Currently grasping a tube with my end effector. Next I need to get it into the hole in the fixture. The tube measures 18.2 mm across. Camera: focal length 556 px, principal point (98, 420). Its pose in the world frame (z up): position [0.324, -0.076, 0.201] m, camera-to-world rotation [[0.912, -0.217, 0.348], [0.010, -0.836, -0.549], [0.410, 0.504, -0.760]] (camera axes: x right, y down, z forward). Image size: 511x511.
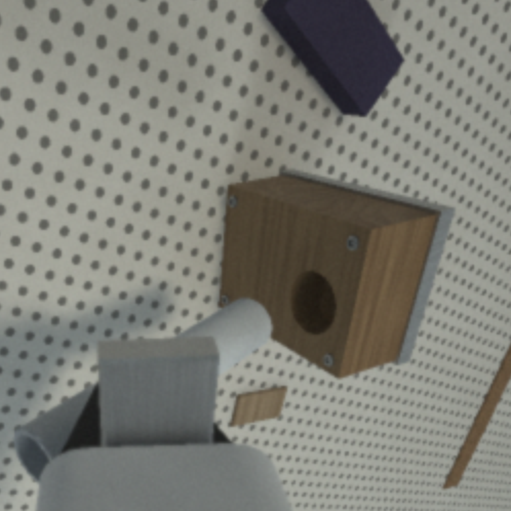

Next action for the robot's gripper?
Swing the tube's back end 11° up in the image and 17° away from the camera, pivoting on its leading end. Then slide it straight in.
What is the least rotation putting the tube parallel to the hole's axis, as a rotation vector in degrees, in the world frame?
[1, -20, -1]
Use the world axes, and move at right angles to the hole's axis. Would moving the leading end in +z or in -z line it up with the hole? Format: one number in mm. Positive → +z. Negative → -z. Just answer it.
0
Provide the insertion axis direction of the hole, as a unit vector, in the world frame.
[1.00, 0.07, 0.00]
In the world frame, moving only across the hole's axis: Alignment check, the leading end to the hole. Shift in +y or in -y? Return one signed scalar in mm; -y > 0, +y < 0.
-1
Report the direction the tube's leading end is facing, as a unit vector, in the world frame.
[0.93, 0.09, -0.35]
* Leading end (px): (248, 323)
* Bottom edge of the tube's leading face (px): (257, 347)
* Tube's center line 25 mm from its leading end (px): (204, 351)
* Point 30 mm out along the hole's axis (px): (243, 321)
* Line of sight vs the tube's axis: 40°
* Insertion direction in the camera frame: [0.91, -0.28, 0.31]
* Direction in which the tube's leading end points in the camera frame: [0.71, -0.45, 0.54]
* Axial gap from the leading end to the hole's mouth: 28 mm
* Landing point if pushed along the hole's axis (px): (311, 306)
